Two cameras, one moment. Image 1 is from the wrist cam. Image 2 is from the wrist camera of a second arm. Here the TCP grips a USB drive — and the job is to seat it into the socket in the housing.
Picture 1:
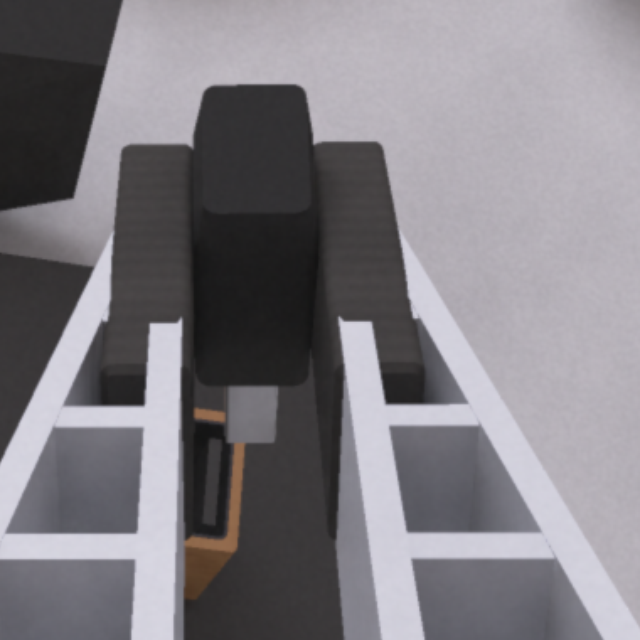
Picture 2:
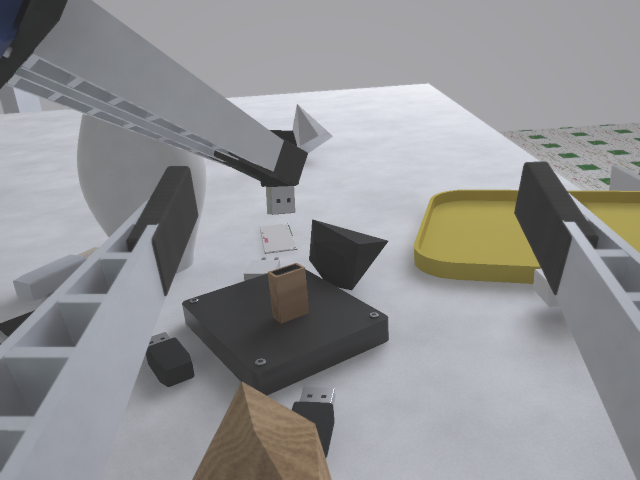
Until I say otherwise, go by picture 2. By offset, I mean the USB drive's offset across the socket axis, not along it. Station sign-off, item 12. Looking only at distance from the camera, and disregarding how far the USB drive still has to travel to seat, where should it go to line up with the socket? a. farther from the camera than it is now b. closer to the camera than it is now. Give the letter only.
b
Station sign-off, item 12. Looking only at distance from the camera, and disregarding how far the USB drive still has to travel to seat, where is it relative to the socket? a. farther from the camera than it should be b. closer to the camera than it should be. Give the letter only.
a
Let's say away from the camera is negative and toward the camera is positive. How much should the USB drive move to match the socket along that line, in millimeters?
+1 mm
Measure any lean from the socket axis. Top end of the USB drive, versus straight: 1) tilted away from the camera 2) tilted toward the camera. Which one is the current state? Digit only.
1
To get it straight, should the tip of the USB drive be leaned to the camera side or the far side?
Lean it 15° to the far side.
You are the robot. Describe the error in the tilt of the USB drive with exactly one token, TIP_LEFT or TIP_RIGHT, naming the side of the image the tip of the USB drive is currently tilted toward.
TIP_LEFT
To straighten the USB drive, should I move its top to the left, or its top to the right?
Top to the left
